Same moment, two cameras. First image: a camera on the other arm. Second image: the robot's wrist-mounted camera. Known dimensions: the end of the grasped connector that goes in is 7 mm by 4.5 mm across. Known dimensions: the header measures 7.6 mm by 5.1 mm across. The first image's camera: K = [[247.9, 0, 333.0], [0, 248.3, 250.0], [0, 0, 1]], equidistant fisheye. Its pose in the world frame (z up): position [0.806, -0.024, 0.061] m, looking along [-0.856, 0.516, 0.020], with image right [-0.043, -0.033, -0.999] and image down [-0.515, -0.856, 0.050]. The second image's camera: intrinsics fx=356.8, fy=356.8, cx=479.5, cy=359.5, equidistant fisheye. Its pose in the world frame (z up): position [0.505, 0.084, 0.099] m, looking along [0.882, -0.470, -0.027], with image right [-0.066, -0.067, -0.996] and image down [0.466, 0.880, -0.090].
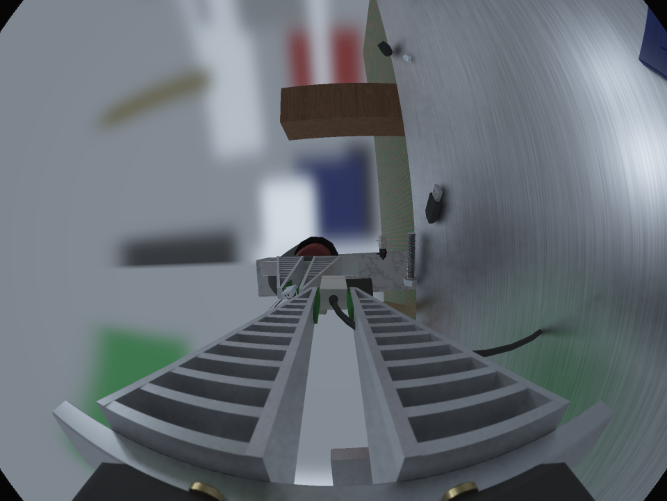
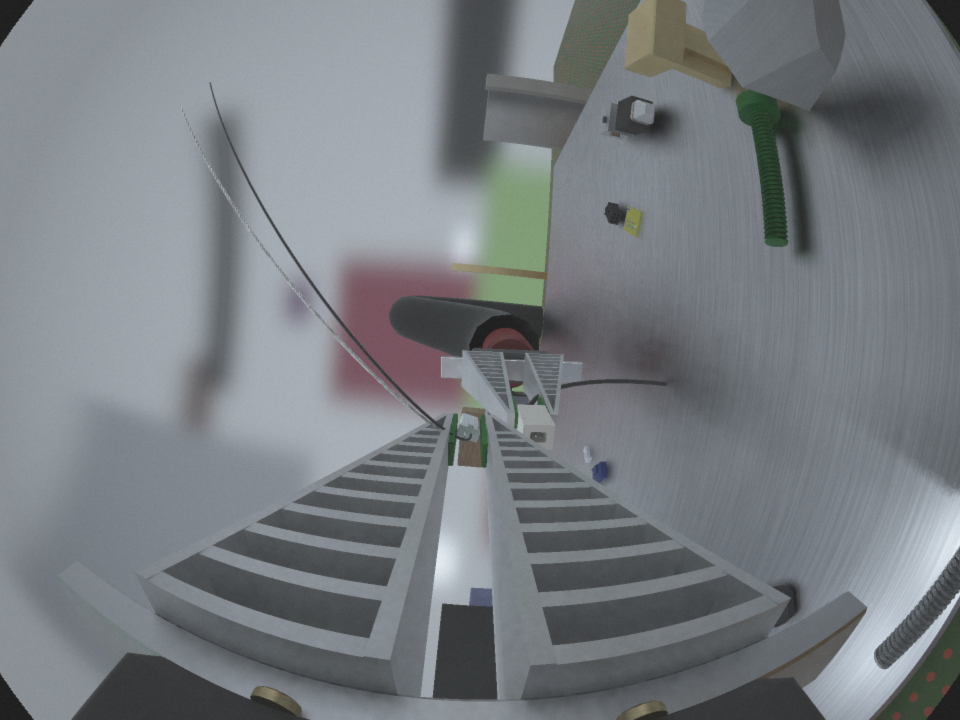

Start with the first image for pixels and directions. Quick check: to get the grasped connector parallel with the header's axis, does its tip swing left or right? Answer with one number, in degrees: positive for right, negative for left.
2
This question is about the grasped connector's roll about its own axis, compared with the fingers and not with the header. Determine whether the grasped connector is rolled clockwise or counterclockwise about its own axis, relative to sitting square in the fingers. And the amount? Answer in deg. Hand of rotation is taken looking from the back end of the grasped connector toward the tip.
16 deg clockwise
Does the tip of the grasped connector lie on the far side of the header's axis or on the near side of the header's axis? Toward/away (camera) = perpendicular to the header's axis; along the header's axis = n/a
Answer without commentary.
Far side
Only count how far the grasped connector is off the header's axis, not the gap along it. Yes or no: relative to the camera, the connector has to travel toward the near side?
Yes
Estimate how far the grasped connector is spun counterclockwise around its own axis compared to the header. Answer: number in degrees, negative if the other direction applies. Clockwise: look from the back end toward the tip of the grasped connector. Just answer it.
-17
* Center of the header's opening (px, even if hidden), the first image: (333, 284)
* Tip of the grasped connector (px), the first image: (286, 295)
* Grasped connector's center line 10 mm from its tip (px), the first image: (289, 291)
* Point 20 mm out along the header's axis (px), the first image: (333, 276)
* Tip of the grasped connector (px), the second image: (469, 419)
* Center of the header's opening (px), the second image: (538, 437)
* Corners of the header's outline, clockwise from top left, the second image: (530, 432), (547, 432), (545, 442), (529, 442)
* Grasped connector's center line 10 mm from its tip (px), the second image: (468, 427)
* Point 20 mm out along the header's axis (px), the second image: (545, 457)
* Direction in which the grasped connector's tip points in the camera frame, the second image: [-0.02, -0.14, 0.99]
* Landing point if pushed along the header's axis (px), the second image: (469, 416)
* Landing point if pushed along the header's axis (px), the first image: (286, 297)
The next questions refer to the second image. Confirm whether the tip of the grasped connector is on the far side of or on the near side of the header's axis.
Near side
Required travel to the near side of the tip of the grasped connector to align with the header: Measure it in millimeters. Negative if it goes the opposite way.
-15.3
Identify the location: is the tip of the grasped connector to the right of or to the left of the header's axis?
Left
